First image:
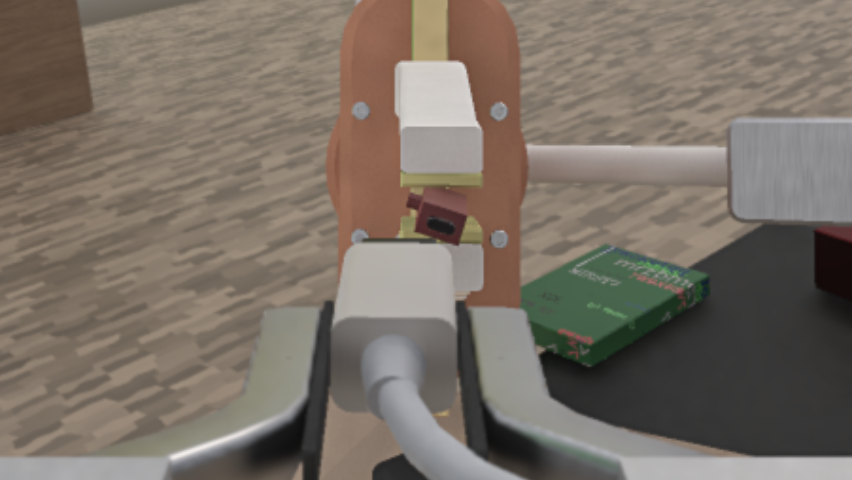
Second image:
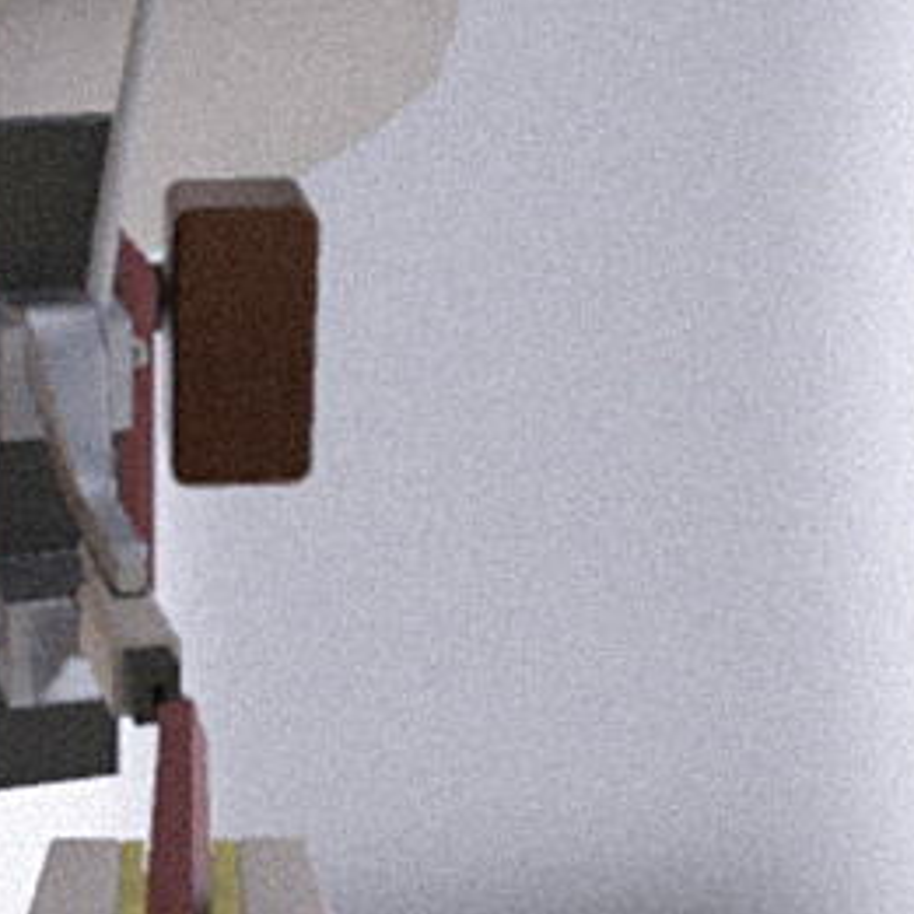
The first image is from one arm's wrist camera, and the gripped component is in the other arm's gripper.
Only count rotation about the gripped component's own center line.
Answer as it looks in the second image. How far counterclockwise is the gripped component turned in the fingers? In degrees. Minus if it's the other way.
18

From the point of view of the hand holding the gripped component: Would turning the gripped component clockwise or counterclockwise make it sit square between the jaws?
Clockwise

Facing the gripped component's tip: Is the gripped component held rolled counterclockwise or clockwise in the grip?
Clockwise
